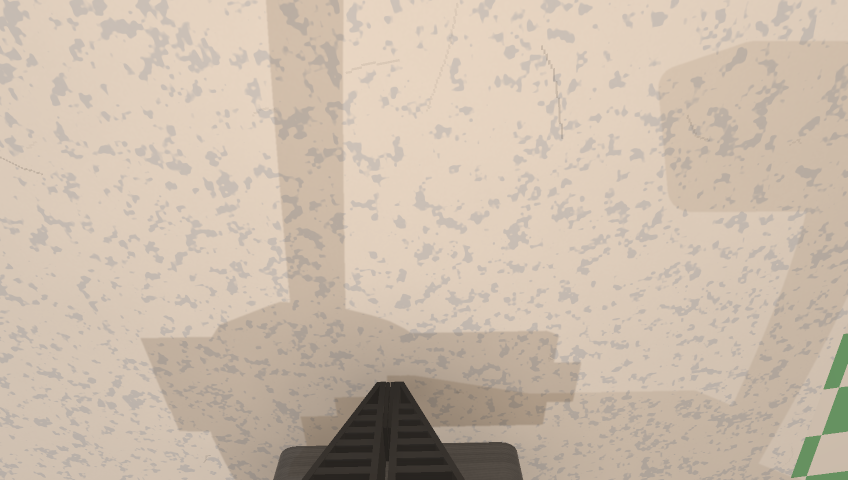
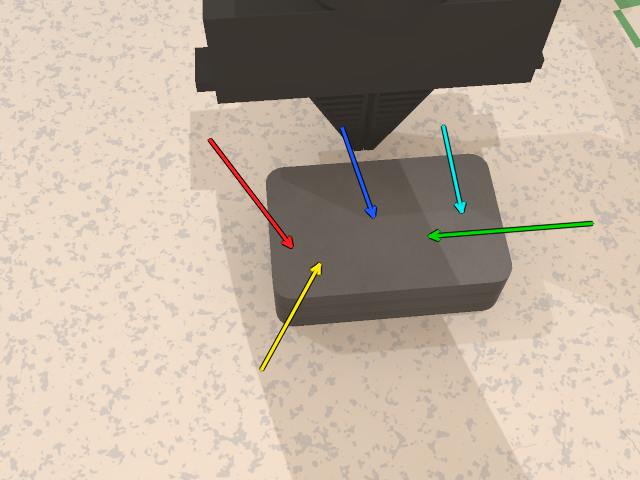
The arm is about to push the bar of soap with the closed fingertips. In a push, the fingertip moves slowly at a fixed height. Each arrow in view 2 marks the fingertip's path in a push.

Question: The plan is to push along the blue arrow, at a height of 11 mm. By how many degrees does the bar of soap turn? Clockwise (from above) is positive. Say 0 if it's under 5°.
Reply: 0
